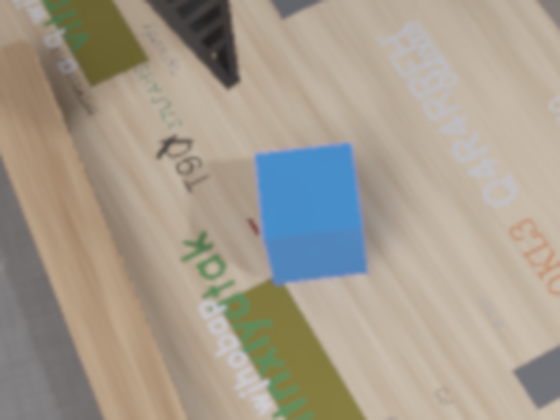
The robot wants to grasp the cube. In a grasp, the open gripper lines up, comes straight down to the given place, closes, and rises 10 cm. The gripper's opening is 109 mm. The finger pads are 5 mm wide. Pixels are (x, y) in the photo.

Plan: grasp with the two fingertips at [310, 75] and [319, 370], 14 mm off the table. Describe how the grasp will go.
It's held firmly, and lifts cleanly.
